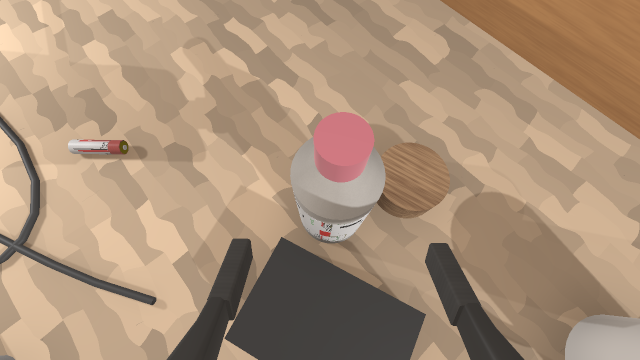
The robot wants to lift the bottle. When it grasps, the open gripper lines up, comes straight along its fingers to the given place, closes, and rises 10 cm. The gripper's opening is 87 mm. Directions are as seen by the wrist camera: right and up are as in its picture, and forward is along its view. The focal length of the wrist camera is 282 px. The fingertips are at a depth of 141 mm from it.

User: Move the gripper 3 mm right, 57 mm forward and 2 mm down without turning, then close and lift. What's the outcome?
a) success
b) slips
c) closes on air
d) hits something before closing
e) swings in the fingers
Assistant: b

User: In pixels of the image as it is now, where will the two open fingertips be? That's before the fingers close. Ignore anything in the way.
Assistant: [275, 230] and [400, 233]
